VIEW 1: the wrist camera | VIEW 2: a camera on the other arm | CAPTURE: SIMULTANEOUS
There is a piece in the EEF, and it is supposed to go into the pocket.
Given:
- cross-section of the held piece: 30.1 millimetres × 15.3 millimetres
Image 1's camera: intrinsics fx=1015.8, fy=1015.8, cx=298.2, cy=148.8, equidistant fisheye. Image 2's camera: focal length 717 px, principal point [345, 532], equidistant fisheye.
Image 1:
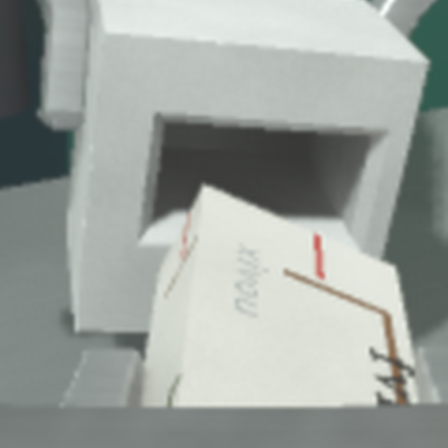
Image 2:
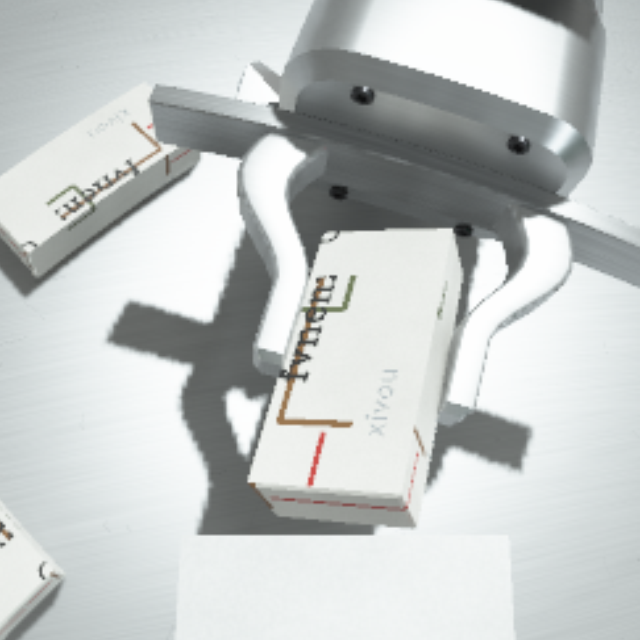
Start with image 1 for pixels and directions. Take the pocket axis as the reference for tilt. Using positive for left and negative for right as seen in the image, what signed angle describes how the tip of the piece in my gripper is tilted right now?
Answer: -12°
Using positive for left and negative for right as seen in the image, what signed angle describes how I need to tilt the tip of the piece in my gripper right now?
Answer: 12°
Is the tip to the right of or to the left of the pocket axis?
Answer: left
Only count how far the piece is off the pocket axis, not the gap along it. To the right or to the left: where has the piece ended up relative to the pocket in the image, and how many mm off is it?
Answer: To the left, 2.9 mm
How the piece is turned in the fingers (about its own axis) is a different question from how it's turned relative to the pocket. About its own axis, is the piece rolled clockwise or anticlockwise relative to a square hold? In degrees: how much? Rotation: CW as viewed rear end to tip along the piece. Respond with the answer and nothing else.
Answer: clockwise, 27°
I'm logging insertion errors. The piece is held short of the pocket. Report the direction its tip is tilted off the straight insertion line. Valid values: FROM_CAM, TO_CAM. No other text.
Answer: FROM_CAM
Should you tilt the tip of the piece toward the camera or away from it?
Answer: toward
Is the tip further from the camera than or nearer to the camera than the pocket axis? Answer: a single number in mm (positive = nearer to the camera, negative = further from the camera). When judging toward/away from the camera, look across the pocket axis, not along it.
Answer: -5.0
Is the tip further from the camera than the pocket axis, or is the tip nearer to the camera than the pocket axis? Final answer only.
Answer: further
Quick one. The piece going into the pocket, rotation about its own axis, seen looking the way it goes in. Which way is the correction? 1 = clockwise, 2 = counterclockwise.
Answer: 2
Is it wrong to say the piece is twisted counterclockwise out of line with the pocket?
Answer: Yes
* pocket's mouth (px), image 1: [264, 186]
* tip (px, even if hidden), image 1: [277, 266]
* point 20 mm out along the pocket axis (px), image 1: [295, 253]
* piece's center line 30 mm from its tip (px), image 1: [279, 400]
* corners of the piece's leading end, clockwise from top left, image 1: [206, 188], [388, 266], [342, 337], [166, 265]
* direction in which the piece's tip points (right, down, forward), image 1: [-0.02, -0.43, 0.90]
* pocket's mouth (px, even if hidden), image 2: [331, 571]
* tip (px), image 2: [332, 508]
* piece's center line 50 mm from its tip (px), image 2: [381, 303]
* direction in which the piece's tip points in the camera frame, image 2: [-0.21, 0.92, -0.33]
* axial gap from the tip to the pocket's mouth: 13.9 mm
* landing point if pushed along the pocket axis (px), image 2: [332, 579]
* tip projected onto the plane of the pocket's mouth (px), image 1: [258, 220]
